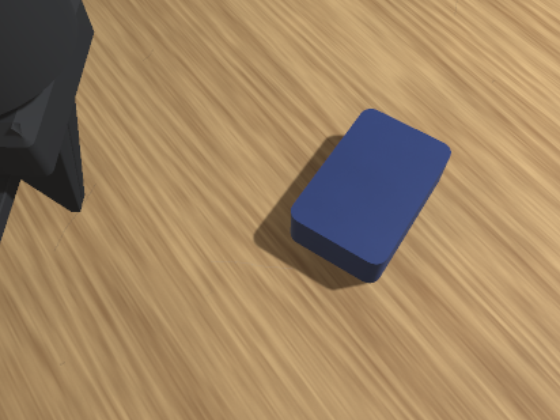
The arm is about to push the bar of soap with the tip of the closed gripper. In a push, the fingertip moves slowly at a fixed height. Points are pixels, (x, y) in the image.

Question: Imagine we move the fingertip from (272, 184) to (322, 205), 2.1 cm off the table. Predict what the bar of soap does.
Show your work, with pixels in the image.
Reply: In the image, it goes mostly right.
The center of mass is at (370, 192). Projected to the push's height, it's at (372, 184).
The push's line passes below the center of mass.
Pushing right, below the center of mass, turns it counterclockwise.
Answer: It slides, and turns counterclockwise by about 15° (seen from above).
